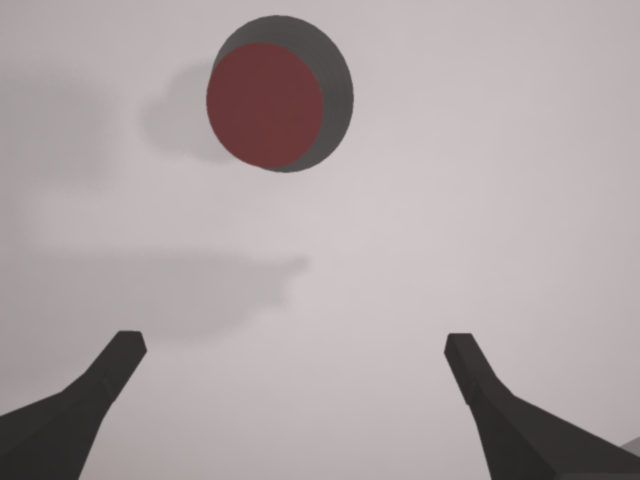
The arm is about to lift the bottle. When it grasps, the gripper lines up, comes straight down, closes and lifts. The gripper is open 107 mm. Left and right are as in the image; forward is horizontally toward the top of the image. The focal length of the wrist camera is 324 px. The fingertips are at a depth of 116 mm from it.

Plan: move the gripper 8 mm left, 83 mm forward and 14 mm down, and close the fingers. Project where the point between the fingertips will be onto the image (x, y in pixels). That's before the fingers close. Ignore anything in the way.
(259, 84)

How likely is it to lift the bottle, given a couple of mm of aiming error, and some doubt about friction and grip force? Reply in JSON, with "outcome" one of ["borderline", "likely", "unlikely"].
{"outcome": "likely"}
